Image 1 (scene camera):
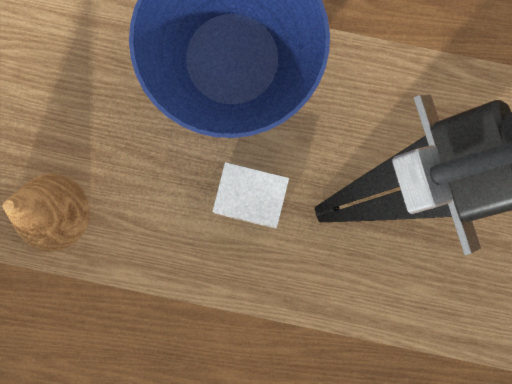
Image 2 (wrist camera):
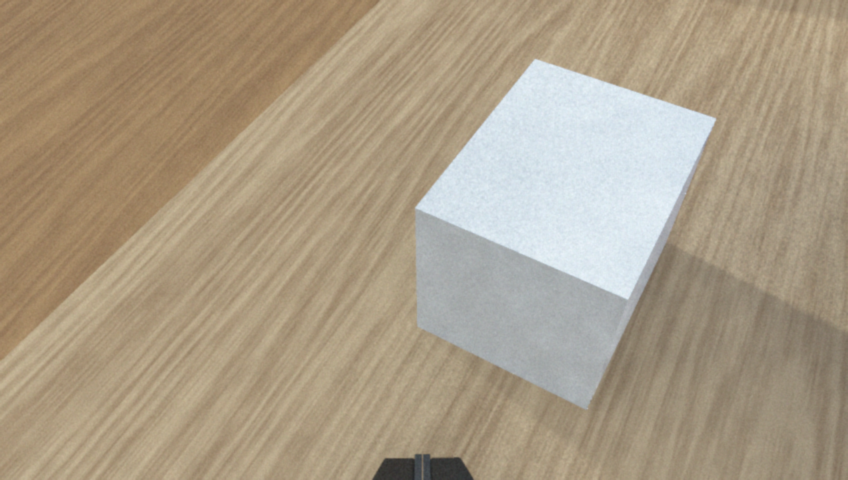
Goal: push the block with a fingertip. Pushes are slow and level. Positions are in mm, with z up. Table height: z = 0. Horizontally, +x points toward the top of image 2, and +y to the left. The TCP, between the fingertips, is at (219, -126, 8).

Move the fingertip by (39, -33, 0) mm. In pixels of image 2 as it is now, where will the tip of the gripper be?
(568, 311)

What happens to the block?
It slides, and turns counterclockwise by about 20° (seen from above).
